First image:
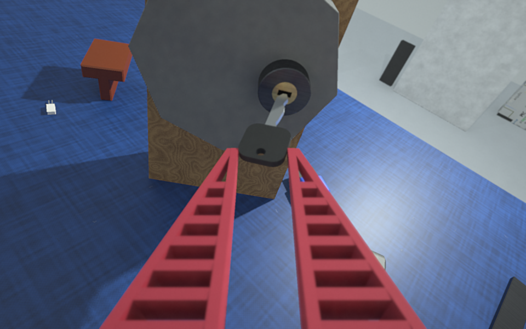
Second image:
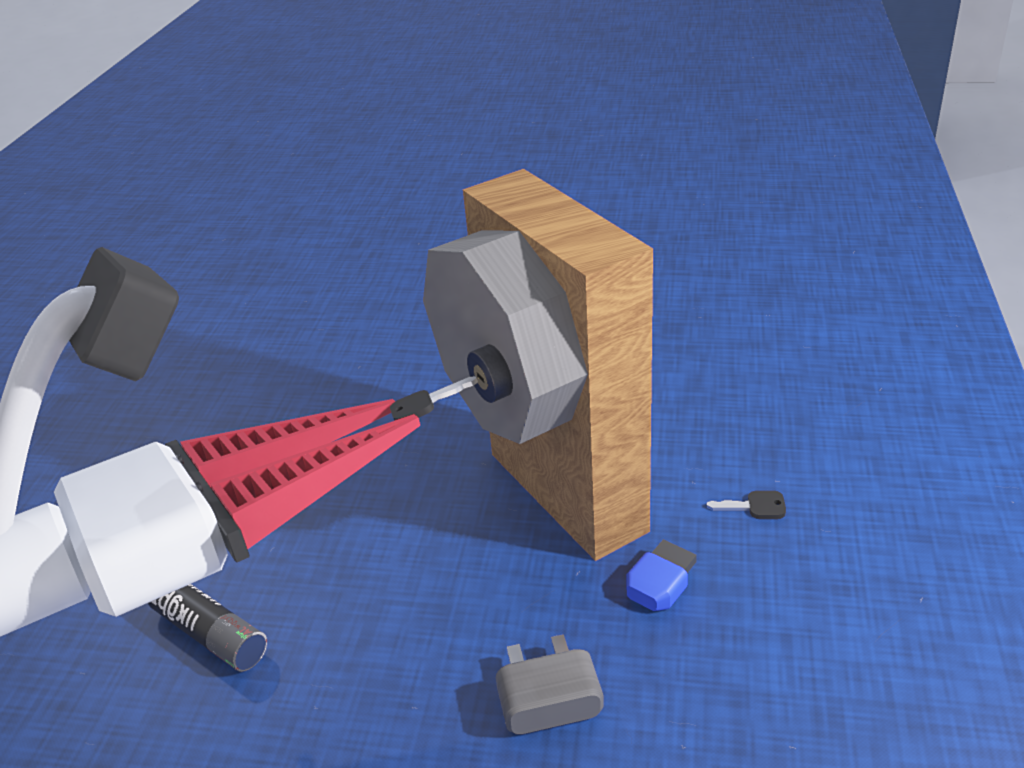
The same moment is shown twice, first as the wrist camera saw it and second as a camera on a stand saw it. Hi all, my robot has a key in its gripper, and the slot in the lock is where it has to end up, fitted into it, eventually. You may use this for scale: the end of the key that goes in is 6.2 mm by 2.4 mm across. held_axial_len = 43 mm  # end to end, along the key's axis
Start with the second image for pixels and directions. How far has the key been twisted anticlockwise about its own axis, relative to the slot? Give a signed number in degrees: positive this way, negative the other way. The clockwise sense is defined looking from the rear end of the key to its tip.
14
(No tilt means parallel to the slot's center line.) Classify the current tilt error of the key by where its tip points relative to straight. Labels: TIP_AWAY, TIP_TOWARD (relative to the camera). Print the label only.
TIP_TOWARD
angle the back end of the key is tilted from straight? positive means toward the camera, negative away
-19°
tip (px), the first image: x=284, y=96
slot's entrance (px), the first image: x=284, y=93
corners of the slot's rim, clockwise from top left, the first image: x=278, y=89, x=292, y=92, x=290, y=97, x=276, y=94
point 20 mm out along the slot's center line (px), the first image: x=286, y=116
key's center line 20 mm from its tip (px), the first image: x=273, y=123
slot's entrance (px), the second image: x=480, y=377
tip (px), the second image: x=476, y=379
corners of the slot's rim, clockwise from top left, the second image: x=476, y=371, x=484, y=378, x=484, y=383, x=477, y=376
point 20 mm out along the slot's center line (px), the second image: x=443, y=393
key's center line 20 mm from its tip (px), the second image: x=437, y=396
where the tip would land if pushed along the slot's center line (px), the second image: x=480, y=377
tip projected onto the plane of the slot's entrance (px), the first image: x=284, y=93
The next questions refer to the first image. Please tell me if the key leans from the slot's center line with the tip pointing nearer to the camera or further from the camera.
nearer
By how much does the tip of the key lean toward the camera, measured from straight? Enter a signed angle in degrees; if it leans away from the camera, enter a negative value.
6°
